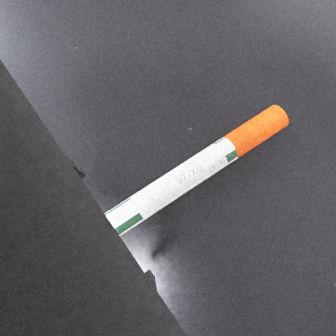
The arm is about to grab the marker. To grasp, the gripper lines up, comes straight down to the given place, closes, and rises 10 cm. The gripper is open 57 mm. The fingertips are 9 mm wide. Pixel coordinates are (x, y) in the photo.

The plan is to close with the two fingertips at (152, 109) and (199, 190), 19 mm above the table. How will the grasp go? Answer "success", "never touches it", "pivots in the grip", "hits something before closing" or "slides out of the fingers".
never touches it
